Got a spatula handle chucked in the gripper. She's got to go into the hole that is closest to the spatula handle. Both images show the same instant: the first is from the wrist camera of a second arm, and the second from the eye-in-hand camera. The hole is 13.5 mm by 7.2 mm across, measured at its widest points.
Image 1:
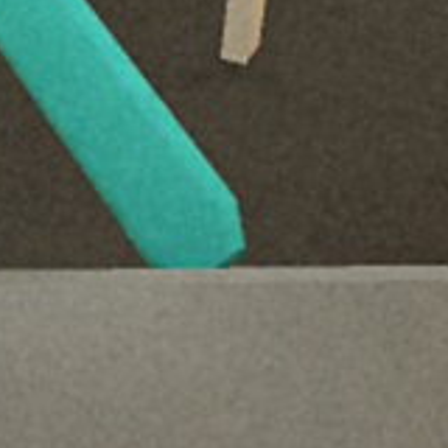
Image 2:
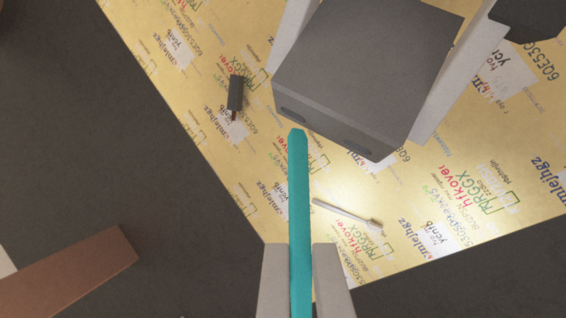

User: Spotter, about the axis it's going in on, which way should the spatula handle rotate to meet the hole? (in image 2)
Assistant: Counterclockwise
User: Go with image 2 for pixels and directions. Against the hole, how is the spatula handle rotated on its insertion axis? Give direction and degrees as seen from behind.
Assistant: Clockwise 32.1°
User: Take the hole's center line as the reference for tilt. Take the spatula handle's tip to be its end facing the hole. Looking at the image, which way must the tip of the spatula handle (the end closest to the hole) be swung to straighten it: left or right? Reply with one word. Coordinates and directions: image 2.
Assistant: right
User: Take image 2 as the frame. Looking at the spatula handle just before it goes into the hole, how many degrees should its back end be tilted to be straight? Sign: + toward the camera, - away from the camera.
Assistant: -5.4°
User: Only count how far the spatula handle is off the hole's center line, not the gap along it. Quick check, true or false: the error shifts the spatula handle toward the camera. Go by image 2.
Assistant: True
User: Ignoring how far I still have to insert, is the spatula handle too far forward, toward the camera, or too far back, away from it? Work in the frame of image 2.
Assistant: It's too far forward.
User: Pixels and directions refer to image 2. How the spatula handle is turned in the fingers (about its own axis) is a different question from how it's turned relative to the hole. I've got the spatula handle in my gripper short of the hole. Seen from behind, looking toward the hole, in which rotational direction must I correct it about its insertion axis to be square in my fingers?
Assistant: Counter-clockwise
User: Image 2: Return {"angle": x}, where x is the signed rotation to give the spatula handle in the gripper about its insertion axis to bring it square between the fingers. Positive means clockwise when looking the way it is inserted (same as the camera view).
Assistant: {"angle": -30.1}
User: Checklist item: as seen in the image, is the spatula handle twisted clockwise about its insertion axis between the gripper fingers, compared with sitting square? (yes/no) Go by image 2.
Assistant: Yes
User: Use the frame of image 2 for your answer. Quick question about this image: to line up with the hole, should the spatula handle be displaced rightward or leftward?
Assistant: It should be displaced leftward.
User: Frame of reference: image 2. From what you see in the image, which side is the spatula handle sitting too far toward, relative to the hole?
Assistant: The right
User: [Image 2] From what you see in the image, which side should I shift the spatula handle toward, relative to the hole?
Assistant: The left
